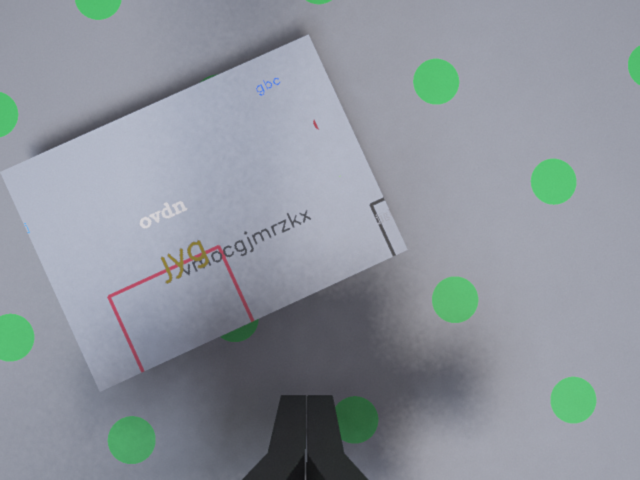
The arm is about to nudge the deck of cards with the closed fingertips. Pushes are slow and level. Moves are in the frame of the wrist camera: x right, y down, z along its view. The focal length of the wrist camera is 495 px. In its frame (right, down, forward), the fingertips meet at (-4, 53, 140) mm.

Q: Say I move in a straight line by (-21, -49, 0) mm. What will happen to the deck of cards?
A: It slides along with almost no turn.
